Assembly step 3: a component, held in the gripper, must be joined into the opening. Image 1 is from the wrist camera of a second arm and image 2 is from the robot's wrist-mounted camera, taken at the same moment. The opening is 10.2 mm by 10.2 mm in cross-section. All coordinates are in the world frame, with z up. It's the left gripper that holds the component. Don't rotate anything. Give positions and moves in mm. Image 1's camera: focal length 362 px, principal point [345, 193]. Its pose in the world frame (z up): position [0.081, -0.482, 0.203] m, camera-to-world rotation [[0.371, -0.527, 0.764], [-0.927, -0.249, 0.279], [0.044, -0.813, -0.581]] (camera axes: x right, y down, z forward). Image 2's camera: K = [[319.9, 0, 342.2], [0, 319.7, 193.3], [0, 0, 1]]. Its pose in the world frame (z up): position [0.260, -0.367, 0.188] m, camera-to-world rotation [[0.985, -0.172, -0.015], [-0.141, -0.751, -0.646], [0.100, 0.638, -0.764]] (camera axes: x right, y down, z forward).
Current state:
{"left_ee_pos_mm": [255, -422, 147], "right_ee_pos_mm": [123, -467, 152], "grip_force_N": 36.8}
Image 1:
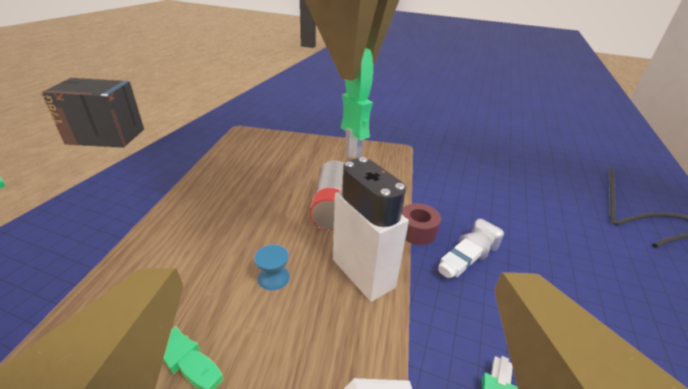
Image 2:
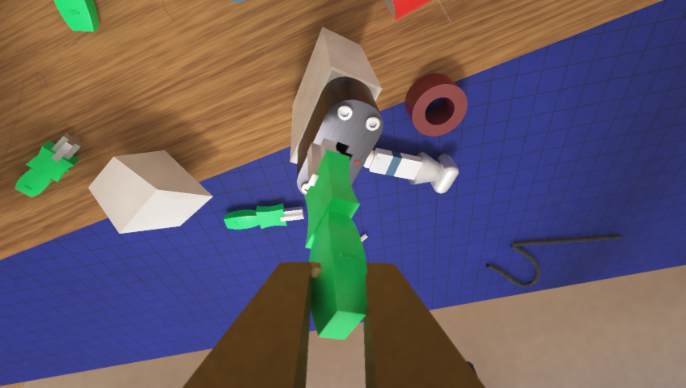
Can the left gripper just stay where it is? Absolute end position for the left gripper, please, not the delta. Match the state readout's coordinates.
[255, -422, 147]
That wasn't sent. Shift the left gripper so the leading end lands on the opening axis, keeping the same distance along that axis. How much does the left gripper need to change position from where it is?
[4, -12, 0]
